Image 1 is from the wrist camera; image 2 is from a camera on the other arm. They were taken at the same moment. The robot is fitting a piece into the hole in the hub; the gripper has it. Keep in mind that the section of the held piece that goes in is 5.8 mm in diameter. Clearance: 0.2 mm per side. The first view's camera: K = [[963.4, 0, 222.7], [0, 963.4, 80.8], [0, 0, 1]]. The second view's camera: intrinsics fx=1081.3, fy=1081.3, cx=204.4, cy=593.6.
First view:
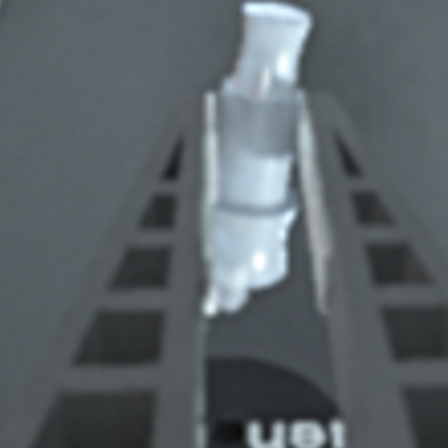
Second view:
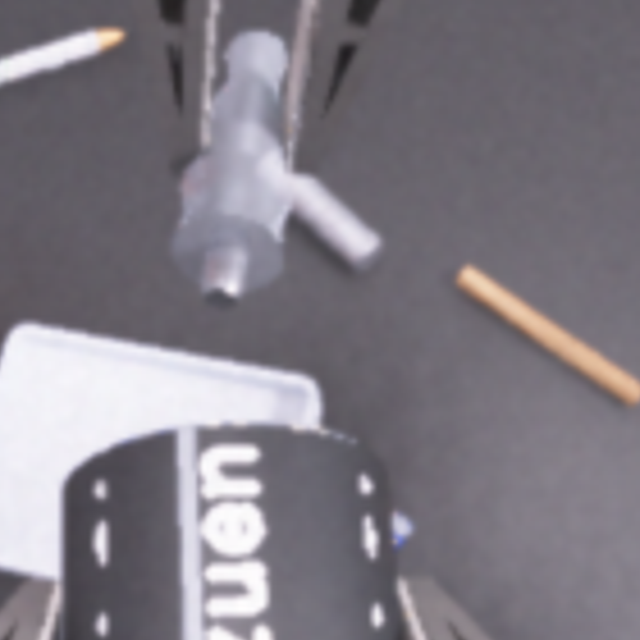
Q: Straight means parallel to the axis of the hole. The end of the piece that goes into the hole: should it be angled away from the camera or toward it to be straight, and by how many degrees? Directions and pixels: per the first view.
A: Away from the camera, 6°

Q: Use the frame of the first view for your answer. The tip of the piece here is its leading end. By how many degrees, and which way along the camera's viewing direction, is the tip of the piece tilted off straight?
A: 6° toward the camera

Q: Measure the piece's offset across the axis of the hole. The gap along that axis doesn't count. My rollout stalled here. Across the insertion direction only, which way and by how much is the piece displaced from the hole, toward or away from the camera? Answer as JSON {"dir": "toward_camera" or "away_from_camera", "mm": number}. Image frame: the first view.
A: {"dir": "toward_camera", "mm": 2.3}

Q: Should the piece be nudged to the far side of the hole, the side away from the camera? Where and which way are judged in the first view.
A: Yes

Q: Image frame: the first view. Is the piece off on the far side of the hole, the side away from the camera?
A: No

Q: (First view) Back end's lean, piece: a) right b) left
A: a

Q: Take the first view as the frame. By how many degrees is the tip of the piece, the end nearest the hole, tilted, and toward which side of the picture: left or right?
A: 10° to the left

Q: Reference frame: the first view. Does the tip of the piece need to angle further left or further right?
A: Further right
